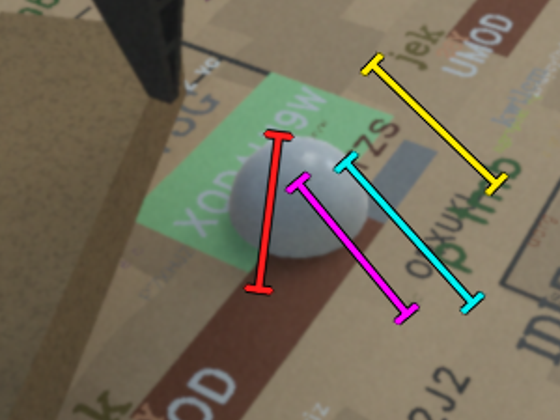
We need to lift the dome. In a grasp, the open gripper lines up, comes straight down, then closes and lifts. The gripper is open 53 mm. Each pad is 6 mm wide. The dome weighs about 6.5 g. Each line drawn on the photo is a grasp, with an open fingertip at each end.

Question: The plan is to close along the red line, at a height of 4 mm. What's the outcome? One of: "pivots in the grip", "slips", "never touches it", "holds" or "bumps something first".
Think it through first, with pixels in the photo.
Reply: Open fingertips: (258, 289) and (278, 135)
Way in: clear.
The fingers overlap it by 13 mm from their tips.
Width at the pads: 31 mm
Once gripped, the pads press on it about 20° from head-on.
Weight: about 6.5 g
Center of mass: (297, 187), 7 mm horizontally from the middle of where it's gripped
The pads can hold that.
Answer: holds
